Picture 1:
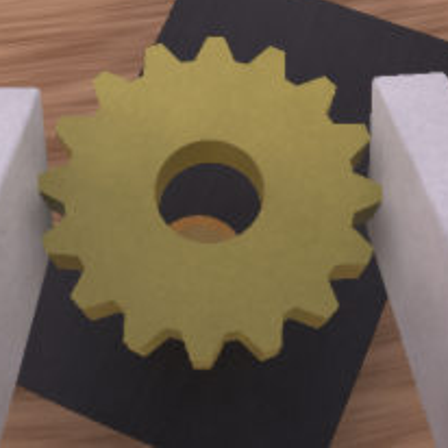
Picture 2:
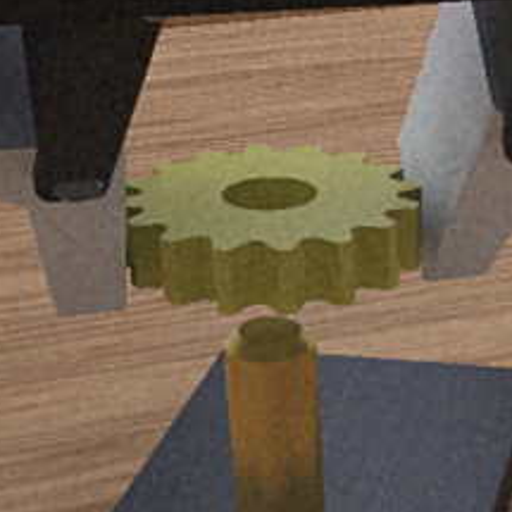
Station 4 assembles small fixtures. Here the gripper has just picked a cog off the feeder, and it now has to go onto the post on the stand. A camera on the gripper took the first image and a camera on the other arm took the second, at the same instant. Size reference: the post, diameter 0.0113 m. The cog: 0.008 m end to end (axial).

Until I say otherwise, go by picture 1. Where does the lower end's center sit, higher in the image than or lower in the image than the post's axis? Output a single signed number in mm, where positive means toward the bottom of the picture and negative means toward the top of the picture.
-4
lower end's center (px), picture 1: (210, 210)
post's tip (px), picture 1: (197, 256)
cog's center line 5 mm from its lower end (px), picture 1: (209, 198)
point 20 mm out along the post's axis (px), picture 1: (194, 214)
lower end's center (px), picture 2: (273, 254)
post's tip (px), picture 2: (269, 329)
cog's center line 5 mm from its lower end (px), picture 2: (271, 215)
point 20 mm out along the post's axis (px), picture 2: (259, 173)
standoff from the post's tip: 8 mm
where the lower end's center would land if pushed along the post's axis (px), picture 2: (277, 316)
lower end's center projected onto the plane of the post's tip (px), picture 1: (210, 227)
